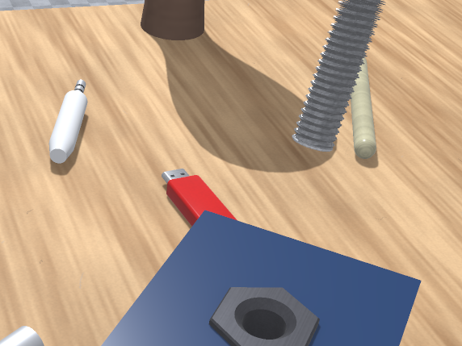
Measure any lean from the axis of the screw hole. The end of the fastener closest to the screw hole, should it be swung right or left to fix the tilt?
It should be swung right.
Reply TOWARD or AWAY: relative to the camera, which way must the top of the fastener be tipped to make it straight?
TOWARD
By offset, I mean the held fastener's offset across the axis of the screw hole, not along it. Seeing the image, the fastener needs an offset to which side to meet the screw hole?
The left
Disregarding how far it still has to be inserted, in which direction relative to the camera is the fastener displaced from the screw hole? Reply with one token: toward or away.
away
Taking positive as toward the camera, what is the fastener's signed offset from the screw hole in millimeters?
-3.5 mm
